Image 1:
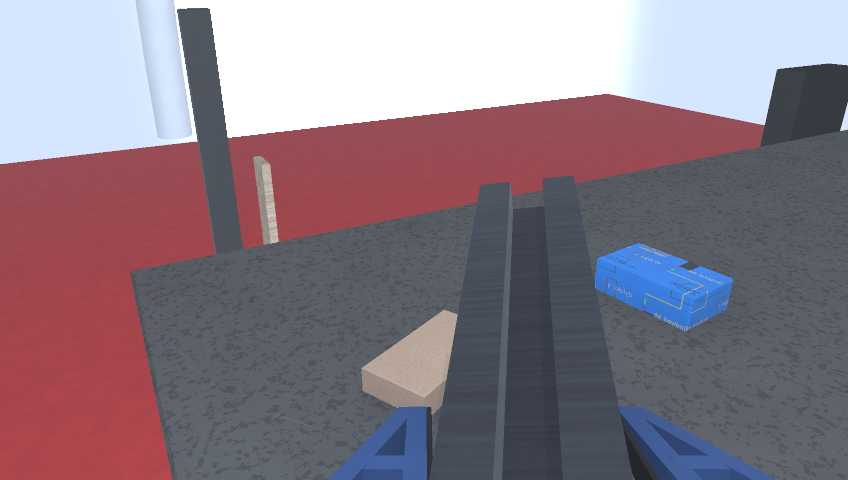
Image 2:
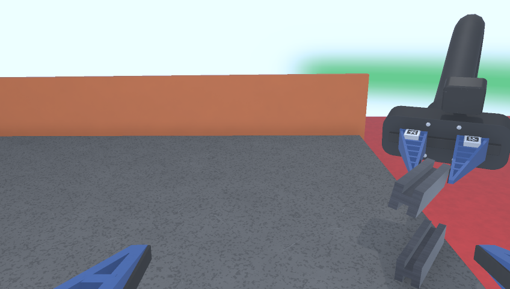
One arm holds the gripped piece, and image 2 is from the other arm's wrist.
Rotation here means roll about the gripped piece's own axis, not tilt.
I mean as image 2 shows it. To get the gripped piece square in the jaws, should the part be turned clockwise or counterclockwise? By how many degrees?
10° counterclockwise
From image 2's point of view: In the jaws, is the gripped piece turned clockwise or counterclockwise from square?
clockwise
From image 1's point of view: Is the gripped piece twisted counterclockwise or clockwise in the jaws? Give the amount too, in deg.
10° counterclockwise
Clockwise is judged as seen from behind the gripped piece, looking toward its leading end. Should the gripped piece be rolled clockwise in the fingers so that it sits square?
yes
